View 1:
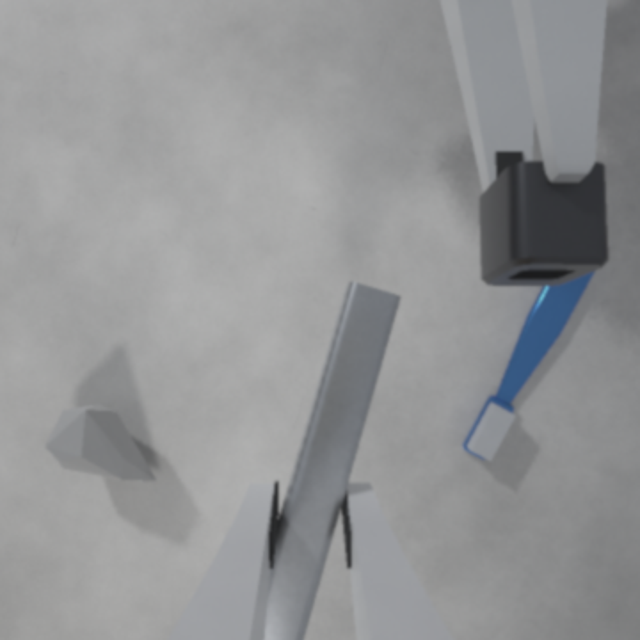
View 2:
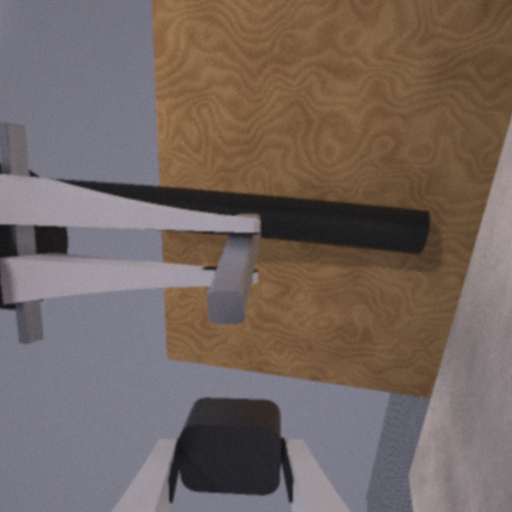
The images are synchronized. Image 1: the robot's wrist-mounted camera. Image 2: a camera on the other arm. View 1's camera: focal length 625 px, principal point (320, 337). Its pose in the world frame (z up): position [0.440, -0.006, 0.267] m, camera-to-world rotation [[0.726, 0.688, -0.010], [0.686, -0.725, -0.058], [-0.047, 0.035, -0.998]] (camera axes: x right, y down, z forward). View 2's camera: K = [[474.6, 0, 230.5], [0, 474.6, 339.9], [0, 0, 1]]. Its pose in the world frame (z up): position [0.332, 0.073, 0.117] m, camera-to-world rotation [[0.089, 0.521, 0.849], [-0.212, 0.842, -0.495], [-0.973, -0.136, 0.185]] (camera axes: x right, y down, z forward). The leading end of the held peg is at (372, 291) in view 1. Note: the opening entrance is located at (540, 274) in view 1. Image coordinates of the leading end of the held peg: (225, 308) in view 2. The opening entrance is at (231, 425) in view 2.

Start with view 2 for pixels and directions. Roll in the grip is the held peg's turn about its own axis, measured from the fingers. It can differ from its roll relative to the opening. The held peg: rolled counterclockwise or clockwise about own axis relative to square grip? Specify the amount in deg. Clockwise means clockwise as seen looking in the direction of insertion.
Clockwise, 2.8°
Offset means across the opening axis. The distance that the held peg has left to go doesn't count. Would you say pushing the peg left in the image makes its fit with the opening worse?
Yes
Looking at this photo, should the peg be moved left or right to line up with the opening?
It should be moved right.
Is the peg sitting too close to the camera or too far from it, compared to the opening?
Too close
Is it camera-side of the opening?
Yes.
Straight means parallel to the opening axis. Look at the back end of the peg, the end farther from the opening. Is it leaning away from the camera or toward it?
Toward it
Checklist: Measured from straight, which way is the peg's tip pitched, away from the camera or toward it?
The tip is pitched 15.9° away from the camera.
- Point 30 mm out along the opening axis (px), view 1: (544, 425)
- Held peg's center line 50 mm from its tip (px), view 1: (300, 543)
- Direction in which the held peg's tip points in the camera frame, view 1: [0.28, -0.96, 0.07]
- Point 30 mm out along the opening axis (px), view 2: (238, 388)
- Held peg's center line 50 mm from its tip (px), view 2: (242, 245)
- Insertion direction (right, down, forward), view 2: [-0.09, 0.26, -0.96]
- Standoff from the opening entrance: 4 mm
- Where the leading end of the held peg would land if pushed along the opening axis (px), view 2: (224, 310)
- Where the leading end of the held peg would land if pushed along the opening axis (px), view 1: (372, 271)
